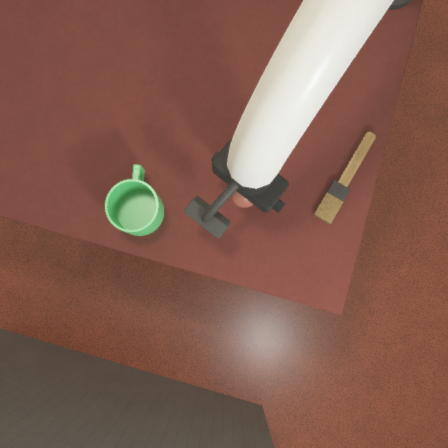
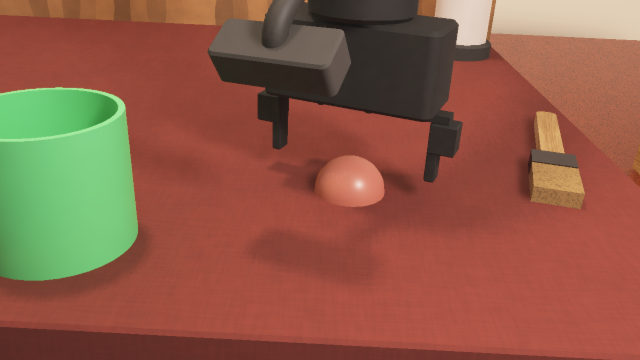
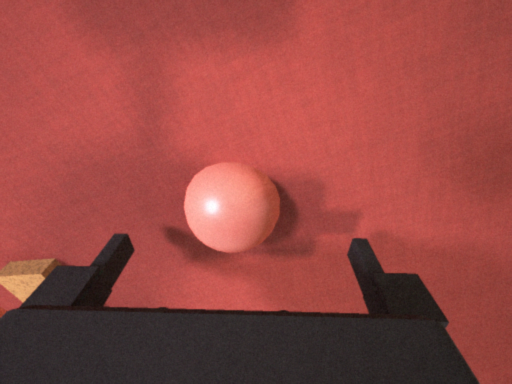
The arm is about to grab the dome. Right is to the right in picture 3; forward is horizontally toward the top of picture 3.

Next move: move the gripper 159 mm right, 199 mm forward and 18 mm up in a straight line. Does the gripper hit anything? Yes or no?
Yes
